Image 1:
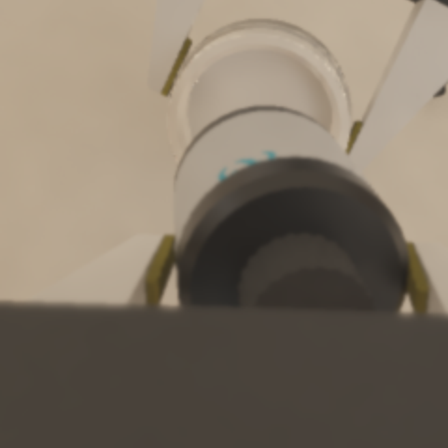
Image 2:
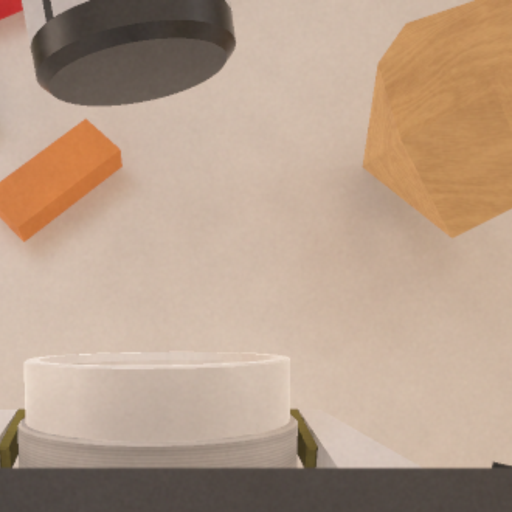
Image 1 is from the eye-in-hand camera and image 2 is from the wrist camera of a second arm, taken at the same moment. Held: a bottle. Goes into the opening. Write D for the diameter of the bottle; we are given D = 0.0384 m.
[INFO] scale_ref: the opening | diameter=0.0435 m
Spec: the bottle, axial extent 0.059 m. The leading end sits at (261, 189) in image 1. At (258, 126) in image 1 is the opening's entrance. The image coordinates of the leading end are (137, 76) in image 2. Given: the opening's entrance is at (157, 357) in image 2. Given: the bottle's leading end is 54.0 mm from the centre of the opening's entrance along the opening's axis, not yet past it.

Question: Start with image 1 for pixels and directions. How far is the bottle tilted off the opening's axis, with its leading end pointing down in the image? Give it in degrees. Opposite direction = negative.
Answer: -1
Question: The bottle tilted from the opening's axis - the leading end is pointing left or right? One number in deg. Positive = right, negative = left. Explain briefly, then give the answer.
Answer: Leading end at (261, 189)
50 mm back along its center line: (301, 297)
If it were straight, that would be at (247, 296)
The difference has a component of 53.9 px right
At about 6.45 px/mm, that's 53.9 / 6.45 = 8.4 mm
Its tail end leans asin(8.4 / 50) = 10° that way, so its leading end points left
Answer: -10
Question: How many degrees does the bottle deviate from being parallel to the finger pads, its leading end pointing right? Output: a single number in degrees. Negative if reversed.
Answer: -10
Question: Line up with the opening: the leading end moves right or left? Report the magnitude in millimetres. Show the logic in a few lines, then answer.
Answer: Leading end at (261, 189), opening at (258, 126)
Gap along the axis ≈ 54.0 mm
Pushed straight in, it lands at (270, 126)
Its miss has a component of 12.2 px right
Scale that way ≈ 3.49 px/mm
Offset = 12.2 / 3.49 = 3.5 mm
Answer: left, 3.5 mm
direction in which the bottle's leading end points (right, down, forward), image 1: [-0.15, -0.34, 0.93]
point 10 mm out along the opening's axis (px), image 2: (156, 307)
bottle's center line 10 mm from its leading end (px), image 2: (129, 21)
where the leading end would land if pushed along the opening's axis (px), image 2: (141, 358)
